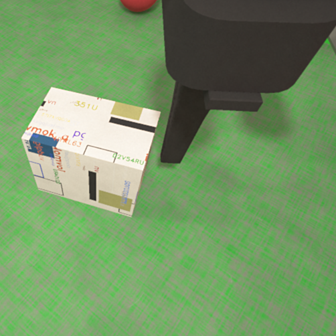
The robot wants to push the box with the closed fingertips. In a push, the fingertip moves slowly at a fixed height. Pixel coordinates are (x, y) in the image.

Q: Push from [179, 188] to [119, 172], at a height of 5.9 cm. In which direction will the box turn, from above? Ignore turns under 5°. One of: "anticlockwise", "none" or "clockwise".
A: clockwise
